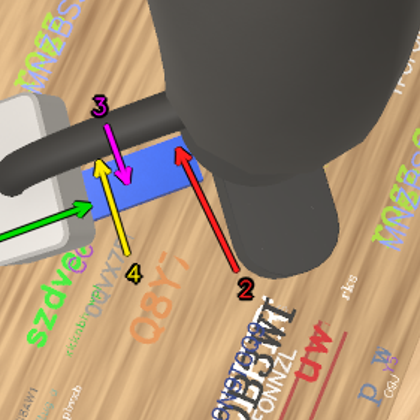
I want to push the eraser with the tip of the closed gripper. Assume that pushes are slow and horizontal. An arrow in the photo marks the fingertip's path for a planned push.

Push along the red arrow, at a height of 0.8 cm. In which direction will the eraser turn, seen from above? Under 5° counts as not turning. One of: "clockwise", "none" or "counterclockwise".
counterclockwise
